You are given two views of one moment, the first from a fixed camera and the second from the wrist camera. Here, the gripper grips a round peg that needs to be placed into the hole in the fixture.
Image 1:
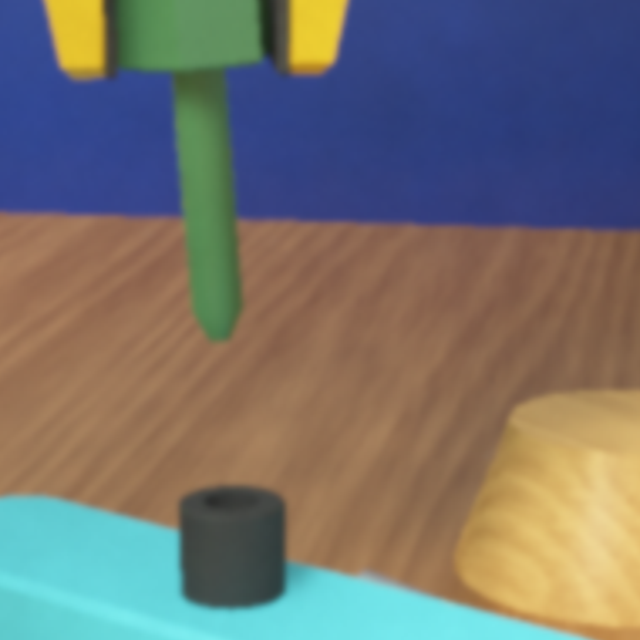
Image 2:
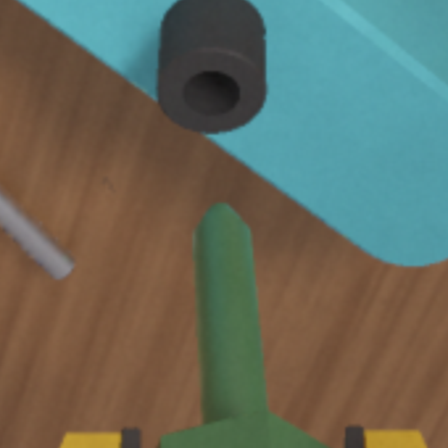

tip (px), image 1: (220, 339)
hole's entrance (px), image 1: (231, 500)
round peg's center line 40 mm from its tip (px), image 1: (194, 27)
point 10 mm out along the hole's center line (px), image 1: (230, 428)
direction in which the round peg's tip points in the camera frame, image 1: [0.07, 0.95, 0.30]
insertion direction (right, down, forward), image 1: [0.01, 0.96, 0.29]
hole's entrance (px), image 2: (211, 93)
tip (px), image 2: (219, 212)
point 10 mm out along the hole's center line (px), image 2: (210, 146)
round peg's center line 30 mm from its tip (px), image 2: (235, 427)
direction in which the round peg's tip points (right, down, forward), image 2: [-0.07, -0.49, 0.87]
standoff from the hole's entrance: 22.5 mm
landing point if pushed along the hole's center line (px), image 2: (220, 87)
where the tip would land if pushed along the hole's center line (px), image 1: (223, 503)
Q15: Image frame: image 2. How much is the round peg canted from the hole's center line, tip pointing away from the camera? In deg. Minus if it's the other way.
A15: 0
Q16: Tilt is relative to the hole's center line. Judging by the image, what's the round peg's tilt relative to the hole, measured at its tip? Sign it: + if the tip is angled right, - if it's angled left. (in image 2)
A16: -4°
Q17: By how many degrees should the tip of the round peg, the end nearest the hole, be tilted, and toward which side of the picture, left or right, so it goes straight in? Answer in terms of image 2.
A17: 4° to the right
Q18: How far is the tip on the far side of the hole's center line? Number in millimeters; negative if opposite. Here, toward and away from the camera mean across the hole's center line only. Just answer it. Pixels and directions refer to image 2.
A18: -1.0
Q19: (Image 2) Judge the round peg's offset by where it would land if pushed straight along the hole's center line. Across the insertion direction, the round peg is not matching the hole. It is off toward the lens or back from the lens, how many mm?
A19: Toward the lens, 1.0 mm.
